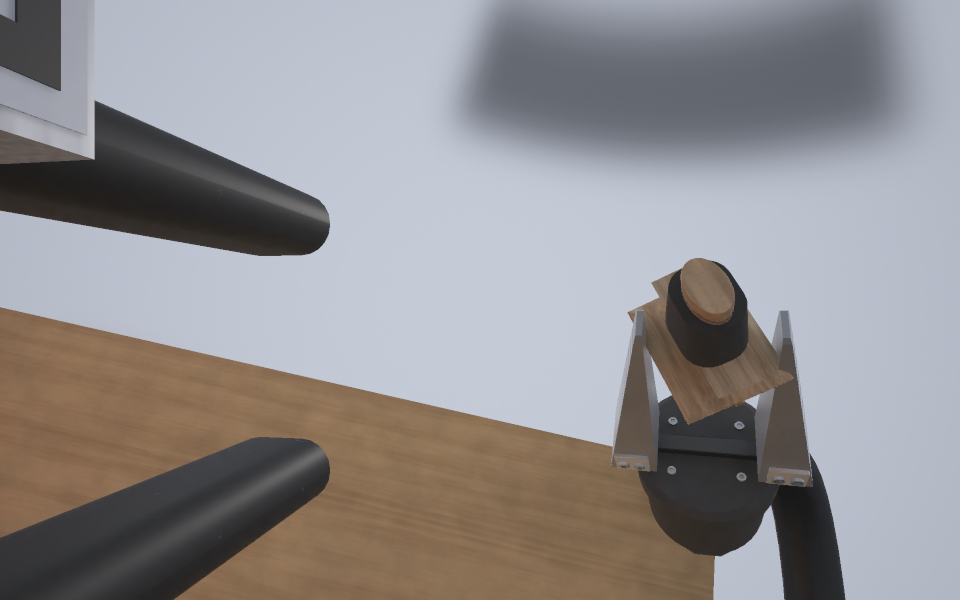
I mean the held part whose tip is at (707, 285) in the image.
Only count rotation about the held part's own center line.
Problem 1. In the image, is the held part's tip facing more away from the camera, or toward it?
toward
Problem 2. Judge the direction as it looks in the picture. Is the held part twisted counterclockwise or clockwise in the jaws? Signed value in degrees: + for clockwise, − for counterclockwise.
-28
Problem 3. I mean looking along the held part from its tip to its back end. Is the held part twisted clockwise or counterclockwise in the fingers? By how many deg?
counterclockwise, 28°
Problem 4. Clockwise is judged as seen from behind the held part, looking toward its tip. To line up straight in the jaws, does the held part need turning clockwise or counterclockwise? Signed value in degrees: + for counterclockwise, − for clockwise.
28
